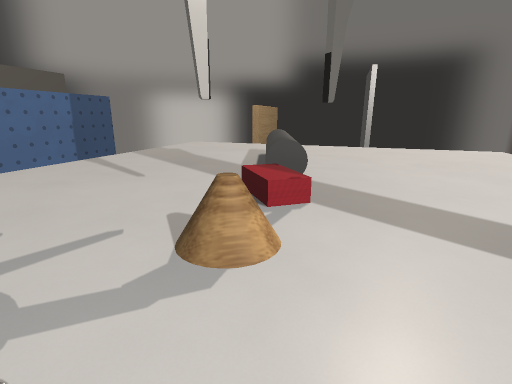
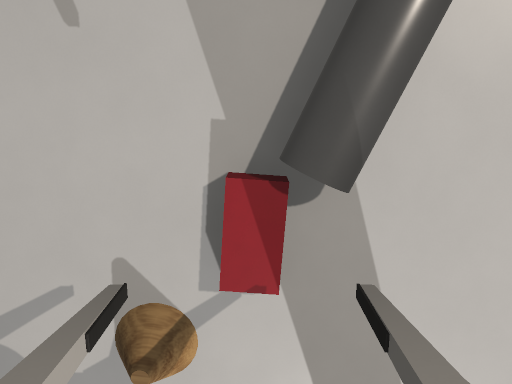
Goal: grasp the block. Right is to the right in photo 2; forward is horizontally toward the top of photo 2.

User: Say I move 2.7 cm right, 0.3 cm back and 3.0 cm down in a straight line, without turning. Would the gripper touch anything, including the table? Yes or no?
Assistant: No
